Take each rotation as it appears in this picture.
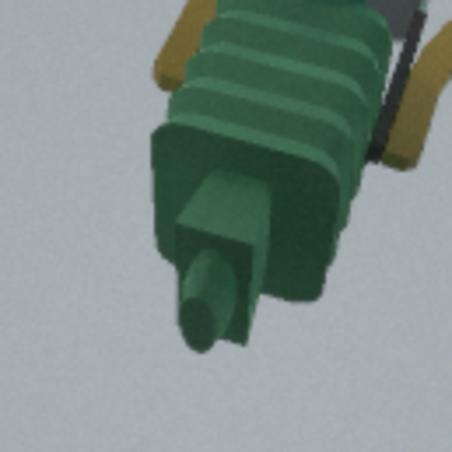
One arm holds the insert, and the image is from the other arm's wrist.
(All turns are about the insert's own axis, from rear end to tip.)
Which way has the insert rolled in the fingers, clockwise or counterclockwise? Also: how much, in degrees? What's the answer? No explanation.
Counterclockwise, 6°
